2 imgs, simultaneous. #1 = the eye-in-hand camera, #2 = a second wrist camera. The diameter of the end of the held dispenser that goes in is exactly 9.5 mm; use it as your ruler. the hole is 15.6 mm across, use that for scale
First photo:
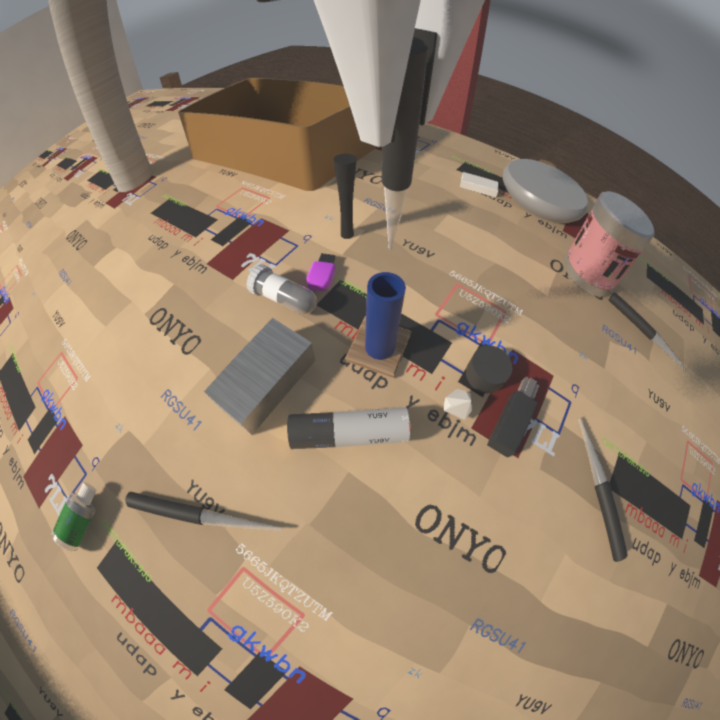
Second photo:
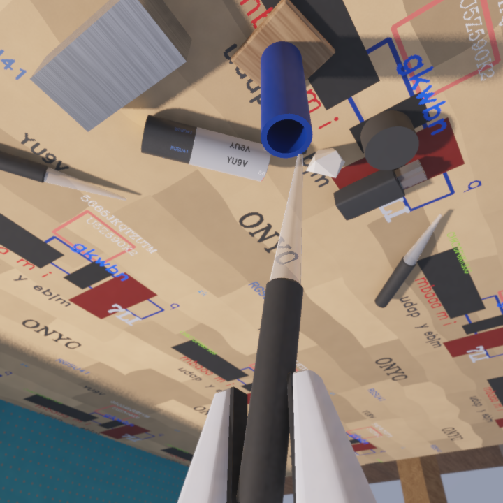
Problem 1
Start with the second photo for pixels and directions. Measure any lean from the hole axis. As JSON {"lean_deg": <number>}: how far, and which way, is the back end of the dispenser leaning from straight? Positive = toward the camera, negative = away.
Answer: {"lean_deg": -12.7}
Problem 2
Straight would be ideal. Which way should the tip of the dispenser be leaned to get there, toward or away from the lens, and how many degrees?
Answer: Away from the lens, 12.7°
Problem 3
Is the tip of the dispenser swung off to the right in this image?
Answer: Yes.
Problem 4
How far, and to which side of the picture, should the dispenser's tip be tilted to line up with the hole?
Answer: 9.6° to the left
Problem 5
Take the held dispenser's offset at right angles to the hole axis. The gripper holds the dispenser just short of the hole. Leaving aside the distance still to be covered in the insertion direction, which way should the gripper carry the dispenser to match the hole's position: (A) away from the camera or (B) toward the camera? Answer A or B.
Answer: A
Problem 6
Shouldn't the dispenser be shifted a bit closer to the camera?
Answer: No
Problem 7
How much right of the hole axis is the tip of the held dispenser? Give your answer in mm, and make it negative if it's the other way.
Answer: +4.4
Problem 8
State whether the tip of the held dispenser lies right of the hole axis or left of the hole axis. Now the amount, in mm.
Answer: 4.4 mm right
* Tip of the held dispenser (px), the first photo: (390, 248)
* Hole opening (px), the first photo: (386, 286)
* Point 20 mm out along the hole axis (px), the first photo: (389, 259)
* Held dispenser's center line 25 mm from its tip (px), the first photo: (393, 218)
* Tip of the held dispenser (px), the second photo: (300, 155)
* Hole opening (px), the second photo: (286, 136)
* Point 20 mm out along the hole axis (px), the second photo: (289, 169)
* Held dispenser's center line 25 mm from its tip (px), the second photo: (293, 215)
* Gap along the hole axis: 20.6 mm
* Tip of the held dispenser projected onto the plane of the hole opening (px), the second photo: (297, 122)
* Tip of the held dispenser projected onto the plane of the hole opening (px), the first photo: (387, 275)
